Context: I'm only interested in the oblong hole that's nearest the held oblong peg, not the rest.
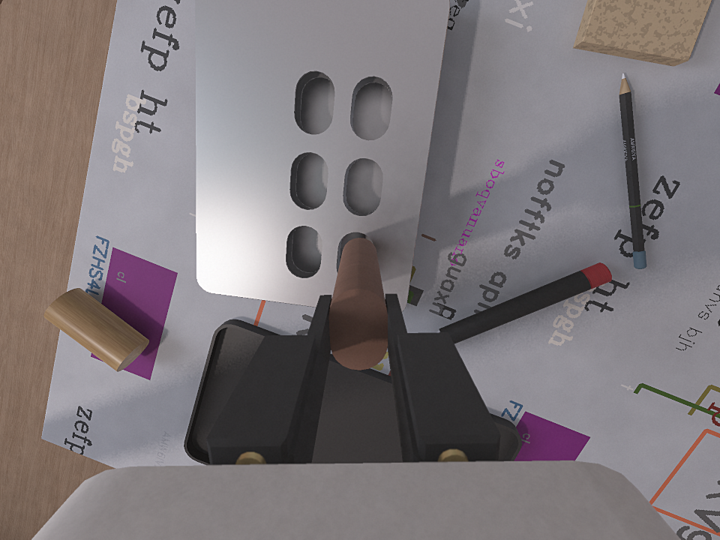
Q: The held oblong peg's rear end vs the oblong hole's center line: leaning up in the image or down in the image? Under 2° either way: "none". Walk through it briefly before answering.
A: Leading end at (359, 263)
50 mm back along its center line: (359, 288)
If it were straight, that would be at (350, 286)
The difference has a component of 2.0 px down in the image
At about 1.85 px/mm, that's 2.0 / 1.85 = 1.1 mm
Its rear end leans asin(1.1 / 50) = 1° that way, so its leading end points up in the image
So: none
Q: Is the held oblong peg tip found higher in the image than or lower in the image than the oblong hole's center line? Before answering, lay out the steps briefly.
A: Leading end at (359, 263), oblong hole at (355, 258)
Gap along the axis ≈ 2.7 mm
Pushed straight in, it lands at (360, 262)
Its miss has a component of 3.5 px down in the image
Scale that way ≈ 1.48 px/mm
Offset = 3.5 / 1.48 = 2.4 mm
So: Lower
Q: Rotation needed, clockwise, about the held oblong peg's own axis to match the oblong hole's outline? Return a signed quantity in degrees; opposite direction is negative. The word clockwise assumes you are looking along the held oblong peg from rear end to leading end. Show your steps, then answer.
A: Across its leading end, its midline runs from (342, 263) to (377, 263)
Matched to the oblong hole, that would run from (342, 261) to (377, 265)
So it's rolled about 7° counterclockwise
So: 7
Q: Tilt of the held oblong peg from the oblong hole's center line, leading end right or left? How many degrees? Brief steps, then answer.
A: Leading end at (359, 263)
50 mm back along its center line: (359, 288)
If it were straight, that would be at (350, 286)
The difference has a component of 8.9 px right
At about 1.93 px/mm, that's 8.9 / 1.93 = 4.6 mm
Its rear end leans asin(4.6 / 50) = 5° that way, so its leading end points left
So: Left, 5°
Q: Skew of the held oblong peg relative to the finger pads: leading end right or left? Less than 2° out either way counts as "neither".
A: neither
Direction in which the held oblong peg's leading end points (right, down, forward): [0.00, -0.26, 0.97]
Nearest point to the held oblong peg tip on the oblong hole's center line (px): (354, 259)
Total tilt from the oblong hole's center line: 5°
